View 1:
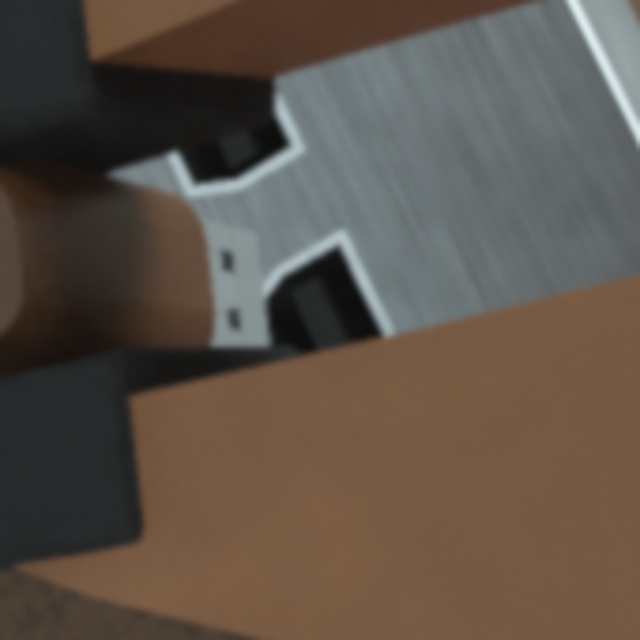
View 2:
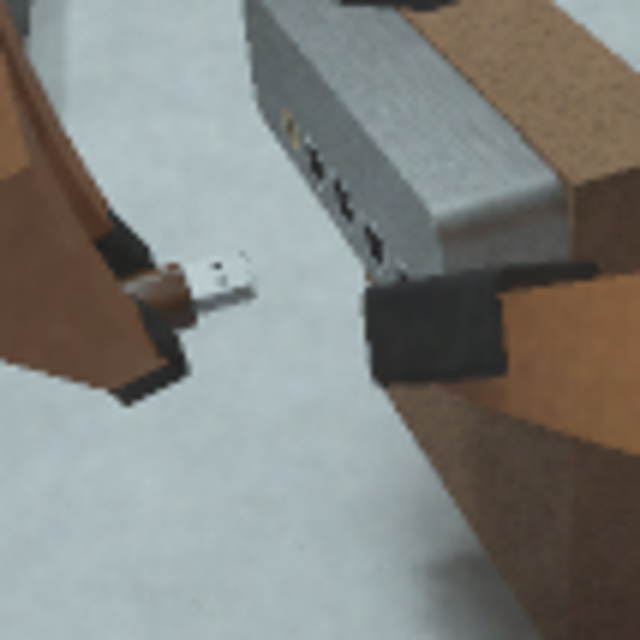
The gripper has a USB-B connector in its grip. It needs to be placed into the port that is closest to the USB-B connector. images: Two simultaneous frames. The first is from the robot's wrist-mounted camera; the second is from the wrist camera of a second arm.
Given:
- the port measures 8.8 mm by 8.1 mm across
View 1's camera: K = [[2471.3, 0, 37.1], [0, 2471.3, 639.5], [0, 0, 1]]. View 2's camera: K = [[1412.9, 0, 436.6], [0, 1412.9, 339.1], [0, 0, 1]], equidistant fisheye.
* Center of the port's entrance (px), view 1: [318, 323]
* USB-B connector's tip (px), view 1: [211, 305]
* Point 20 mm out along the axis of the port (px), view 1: [216, 317]
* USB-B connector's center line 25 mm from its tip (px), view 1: [32, 276]
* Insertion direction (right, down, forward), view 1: [0.44, -0.10, 0.90]
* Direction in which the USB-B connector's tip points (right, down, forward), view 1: [0.45, -0.06, 0.89]
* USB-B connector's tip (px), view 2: [249, 276]
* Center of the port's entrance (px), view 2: [374, 245]
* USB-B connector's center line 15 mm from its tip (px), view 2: [172, 298]
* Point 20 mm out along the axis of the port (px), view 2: [277, 275]
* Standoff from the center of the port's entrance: 25 mm
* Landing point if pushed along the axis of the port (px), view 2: [374, 238]
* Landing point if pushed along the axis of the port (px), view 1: [342, 315]

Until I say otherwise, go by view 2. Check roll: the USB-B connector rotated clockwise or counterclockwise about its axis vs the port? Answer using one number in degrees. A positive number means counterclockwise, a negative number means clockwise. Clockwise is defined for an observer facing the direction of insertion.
-19

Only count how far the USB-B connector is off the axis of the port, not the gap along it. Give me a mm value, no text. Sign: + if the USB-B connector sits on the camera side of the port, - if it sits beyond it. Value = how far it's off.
1

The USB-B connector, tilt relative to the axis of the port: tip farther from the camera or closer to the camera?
Closer

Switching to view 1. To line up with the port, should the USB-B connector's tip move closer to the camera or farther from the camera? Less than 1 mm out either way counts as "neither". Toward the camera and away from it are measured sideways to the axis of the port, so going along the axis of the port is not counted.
Farther

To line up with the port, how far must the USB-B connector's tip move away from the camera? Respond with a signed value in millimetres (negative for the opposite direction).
2

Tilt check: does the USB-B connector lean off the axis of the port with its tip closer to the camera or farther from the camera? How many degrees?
Closer, 1°

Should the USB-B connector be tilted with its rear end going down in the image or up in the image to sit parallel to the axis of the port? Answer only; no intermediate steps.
Down

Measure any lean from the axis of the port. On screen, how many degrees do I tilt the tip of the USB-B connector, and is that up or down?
2°, up
